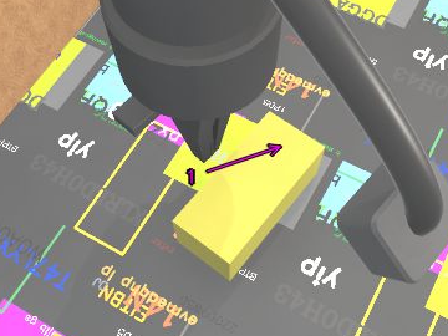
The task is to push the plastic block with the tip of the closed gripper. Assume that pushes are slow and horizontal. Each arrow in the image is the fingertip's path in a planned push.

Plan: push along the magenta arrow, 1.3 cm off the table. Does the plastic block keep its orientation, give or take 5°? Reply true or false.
false

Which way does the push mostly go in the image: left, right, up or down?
right
